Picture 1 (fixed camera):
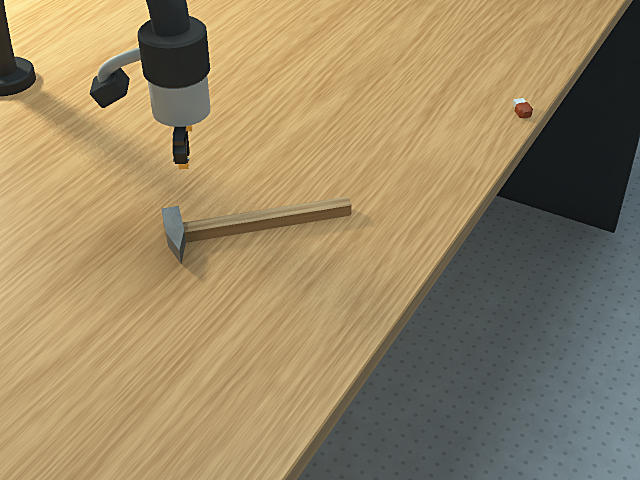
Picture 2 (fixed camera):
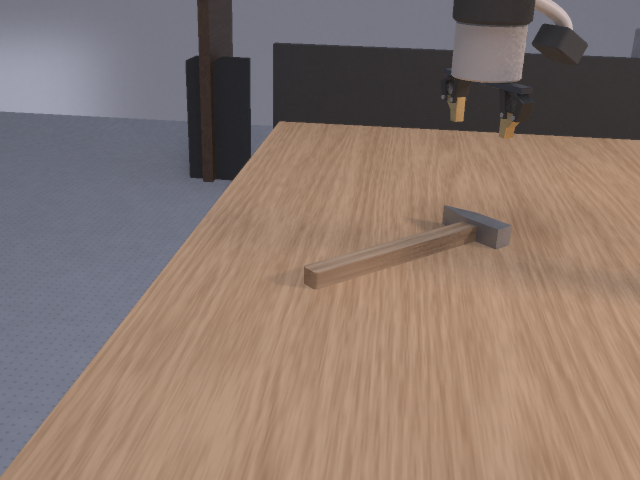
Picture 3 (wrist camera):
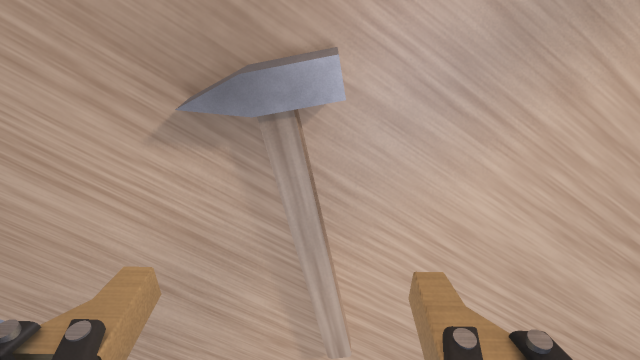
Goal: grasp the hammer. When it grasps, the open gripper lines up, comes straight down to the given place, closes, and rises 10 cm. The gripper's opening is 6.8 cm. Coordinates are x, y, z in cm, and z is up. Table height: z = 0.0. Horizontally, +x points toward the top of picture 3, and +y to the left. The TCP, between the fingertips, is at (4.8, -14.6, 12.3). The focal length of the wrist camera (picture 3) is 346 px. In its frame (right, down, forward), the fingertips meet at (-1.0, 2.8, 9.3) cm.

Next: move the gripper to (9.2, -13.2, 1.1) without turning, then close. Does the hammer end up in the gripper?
No.

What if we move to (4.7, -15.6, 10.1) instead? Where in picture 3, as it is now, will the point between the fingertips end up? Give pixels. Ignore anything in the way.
(323, 233)

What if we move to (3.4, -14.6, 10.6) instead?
(291, 274)
